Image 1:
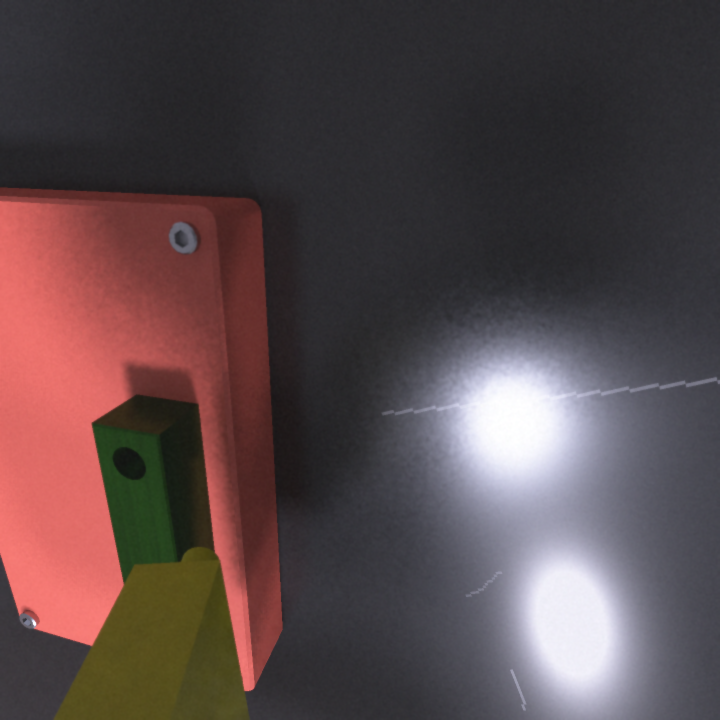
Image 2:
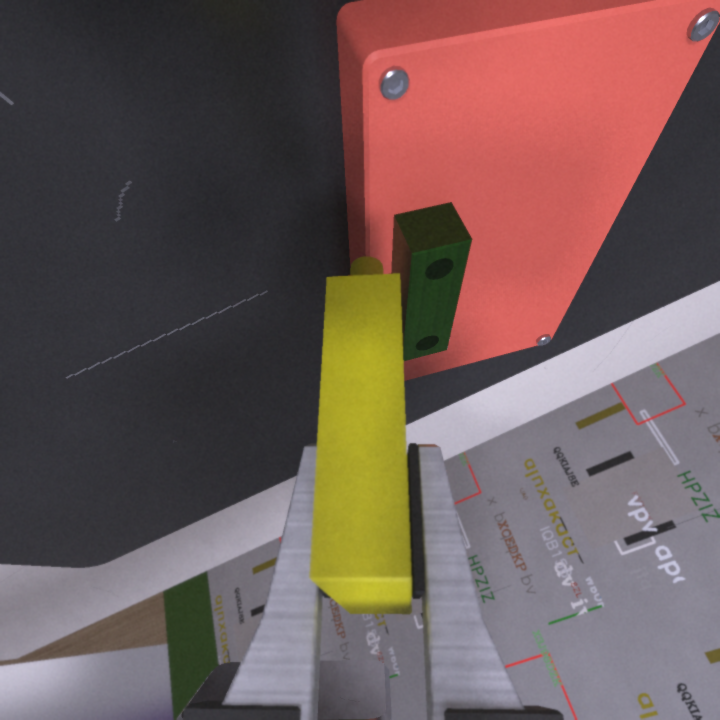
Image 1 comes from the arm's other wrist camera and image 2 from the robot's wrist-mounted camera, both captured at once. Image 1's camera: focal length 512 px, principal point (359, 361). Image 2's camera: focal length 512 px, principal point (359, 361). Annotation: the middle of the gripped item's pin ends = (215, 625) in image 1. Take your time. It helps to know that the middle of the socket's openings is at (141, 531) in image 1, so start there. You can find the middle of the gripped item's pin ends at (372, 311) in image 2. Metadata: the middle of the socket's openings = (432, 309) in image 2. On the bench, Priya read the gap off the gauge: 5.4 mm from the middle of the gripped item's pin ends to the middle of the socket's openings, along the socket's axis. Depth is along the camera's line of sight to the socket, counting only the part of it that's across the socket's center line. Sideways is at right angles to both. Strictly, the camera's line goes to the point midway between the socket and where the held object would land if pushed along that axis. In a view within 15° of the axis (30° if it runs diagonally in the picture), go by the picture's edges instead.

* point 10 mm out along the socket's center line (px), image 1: (105, 567)
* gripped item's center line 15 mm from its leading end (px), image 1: (193, 702)
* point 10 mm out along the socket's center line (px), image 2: (446, 339)
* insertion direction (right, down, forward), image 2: [-0.28, -0.82, 0.51]
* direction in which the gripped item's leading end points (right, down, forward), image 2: [0.01, -0.86, 0.51]
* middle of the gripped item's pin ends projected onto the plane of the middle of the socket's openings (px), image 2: (365, 293)
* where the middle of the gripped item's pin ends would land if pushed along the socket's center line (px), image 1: (229, 603)

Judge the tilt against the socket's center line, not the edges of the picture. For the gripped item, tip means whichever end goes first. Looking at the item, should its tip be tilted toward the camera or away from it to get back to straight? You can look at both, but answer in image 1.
toward

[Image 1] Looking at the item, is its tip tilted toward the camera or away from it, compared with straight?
away

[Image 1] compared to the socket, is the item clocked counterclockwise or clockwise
counterclockwise

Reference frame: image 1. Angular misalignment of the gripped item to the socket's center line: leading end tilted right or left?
left

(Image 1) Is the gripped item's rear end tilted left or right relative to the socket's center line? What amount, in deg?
right, 13 degrees

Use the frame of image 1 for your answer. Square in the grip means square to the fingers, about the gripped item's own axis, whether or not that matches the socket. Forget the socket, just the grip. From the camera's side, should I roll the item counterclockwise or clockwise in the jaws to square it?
clockwise

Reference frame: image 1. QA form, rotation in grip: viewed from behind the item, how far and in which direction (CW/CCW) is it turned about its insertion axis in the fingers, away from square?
4° CCW

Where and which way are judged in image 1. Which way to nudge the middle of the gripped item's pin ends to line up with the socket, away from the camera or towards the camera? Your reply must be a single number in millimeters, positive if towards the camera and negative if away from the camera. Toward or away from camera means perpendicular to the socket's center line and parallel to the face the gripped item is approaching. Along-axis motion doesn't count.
0.5

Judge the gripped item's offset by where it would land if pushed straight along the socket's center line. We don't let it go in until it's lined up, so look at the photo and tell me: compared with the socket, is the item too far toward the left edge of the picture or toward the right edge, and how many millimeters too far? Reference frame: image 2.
Toward the left edge, 13.9 mm

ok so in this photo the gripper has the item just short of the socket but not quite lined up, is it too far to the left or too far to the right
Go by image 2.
too far to the left
